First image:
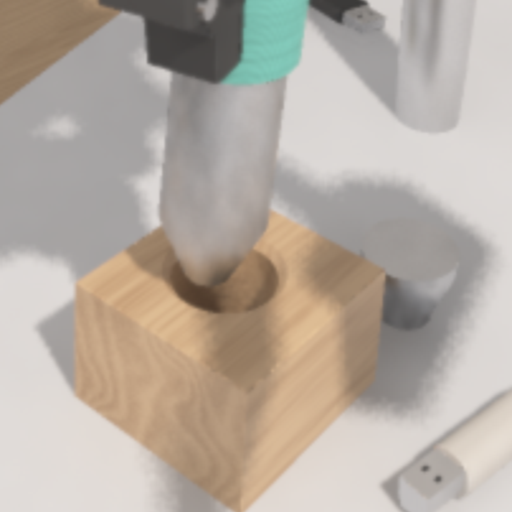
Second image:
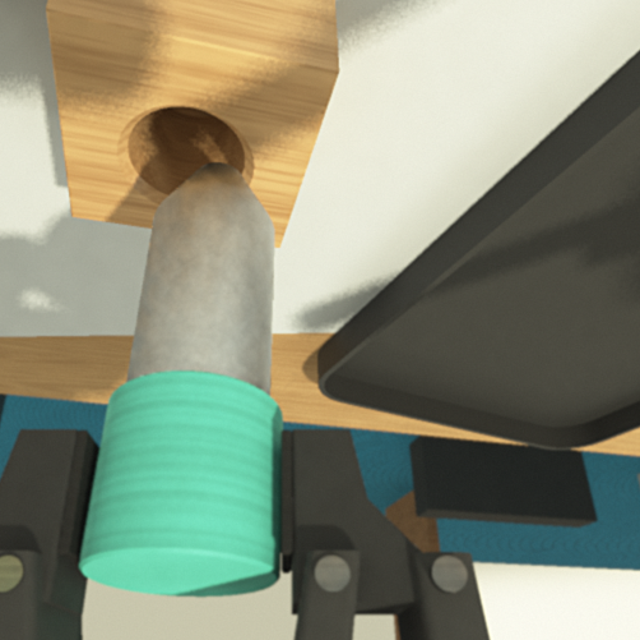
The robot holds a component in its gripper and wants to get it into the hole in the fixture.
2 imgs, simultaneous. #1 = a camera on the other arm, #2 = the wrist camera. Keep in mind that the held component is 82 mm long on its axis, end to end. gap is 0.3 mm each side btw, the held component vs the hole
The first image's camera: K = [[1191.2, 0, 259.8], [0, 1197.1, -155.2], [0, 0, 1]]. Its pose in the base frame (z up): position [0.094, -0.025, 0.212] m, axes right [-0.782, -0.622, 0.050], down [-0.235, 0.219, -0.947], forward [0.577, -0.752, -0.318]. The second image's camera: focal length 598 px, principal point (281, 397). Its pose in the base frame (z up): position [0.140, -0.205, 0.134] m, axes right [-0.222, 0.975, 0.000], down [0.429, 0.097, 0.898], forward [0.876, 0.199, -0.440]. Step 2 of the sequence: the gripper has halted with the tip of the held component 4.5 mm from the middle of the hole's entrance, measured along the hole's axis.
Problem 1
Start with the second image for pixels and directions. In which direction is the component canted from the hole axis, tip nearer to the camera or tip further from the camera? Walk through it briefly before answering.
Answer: Tip at (219, 182)
50 mm back along its center line: (199, 385)
If it were straight, that would be at (206, 393)
The difference has a component of 6.6 px nearer to the camera
At about 2.58 px/mm, that's 6.6 / 2.58 = 2.6 mm
Its rear end leans asin(2.6 / 50) = 3° that way, so its tip points further from the camera
Final answer: Further
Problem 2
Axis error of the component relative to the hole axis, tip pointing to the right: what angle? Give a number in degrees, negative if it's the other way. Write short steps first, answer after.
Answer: Tip at (219, 182)
50 mm back along its center line: (199, 385)
If it were straight, that would be at (206, 393)
The difference has a component of 7.4 px to the left
At about 5.78 px/mm, that's 7.4 / 5.78 = 1.3 mm
Its rear end leans asin(1.3 / 50) = 1° that way, so its tip points to the right
Final answer: 1
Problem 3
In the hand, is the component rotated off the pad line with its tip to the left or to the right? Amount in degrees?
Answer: Right, 1°
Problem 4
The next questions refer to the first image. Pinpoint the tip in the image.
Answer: (207, 270)
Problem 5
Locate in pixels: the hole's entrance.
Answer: (225, 269)
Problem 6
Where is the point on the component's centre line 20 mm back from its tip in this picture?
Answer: (216, 194)
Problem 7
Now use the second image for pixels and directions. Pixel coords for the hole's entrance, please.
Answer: (186, 164)
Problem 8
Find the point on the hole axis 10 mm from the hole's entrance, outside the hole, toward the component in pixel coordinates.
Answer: (183, 199)
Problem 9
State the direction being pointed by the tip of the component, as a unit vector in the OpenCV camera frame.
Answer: [0.02, -0.87, 0.49]
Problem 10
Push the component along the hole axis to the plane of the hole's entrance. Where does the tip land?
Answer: (220, 167)
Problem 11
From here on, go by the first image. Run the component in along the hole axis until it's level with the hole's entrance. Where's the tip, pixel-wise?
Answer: (206, 286)
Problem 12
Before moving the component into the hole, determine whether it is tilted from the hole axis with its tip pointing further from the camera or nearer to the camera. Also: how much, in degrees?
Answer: Further, 1°
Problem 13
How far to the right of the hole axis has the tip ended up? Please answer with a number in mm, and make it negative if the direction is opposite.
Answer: -4.0
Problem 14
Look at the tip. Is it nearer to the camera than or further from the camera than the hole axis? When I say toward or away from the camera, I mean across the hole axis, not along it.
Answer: Nearer
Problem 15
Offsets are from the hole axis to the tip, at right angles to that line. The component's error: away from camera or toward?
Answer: Toward the camera.
